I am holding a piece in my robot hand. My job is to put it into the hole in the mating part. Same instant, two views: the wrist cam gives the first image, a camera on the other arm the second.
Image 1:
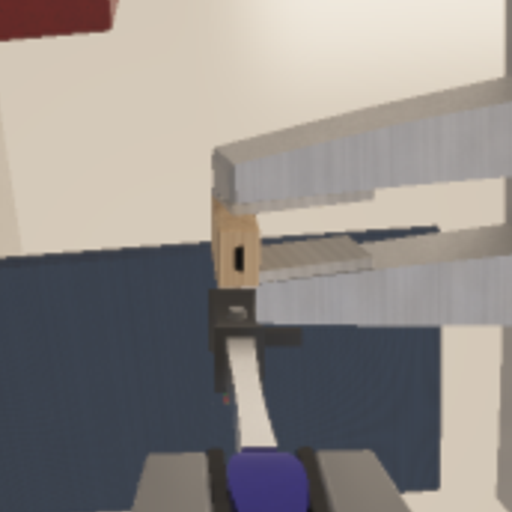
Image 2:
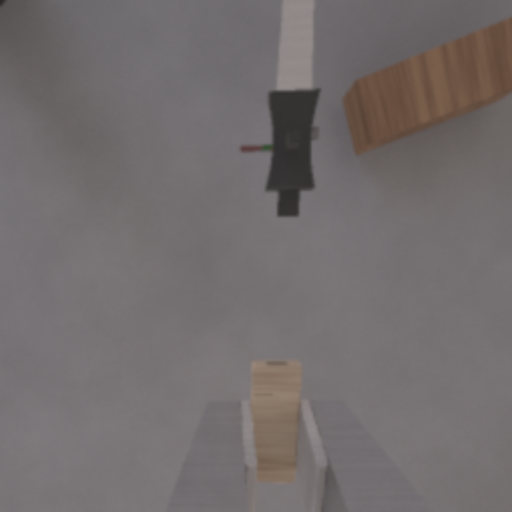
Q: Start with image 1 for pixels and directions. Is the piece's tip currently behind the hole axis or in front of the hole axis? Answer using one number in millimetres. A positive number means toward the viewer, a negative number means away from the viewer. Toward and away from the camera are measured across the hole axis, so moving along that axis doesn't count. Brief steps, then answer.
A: Image 1: leading end at (230, 308), hole at (238, 258)
Image 2: leading end at (287, 216), hole at (276, 363)
Let g be the gap along the axis, d the offset away from image 1's camera, and s the offset to the right in image 1
s ≈ -2.6 mm
In image 1 it looks 6.4 mm out along the axis: 0.3 g + 0.95 d + 0.02 s = 6.4
In image 2 it looks 26.6 mm out along the axis: 0.98 g - 0.04 d - 0.18 s = 26.6
Solving: g = 26.6 mm, d = -1.6 mm
=> 1.6
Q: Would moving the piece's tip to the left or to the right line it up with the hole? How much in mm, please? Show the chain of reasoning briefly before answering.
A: Leading end at (230, 308), hole at (238, 258)
Gap along the axis ≈ 26.5 mm
Pushed straight in, it lands at (220, 252)
Its miss has a component of 16.7 px to the left
Scale that way ≈ 6.48 px/mm
Offset = 16.7 / 6.48 = 2.6 mm
=> 2.6 mm right
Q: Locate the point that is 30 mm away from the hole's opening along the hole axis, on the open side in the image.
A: (252, 324)
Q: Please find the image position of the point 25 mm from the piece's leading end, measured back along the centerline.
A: (242, 377)
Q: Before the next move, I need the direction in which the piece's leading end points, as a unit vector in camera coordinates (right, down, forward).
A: [-0.04, -0.33, 0.94]
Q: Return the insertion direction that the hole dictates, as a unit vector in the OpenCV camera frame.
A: [-0.04, -0.33, 0.94]
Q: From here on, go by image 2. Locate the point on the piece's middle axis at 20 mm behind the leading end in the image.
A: (293, 90)
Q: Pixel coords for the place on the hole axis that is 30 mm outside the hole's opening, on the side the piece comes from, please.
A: (283, 194)
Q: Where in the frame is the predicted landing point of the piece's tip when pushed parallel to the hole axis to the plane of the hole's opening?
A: (281, 360)
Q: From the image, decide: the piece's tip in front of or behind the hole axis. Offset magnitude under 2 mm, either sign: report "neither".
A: Behind
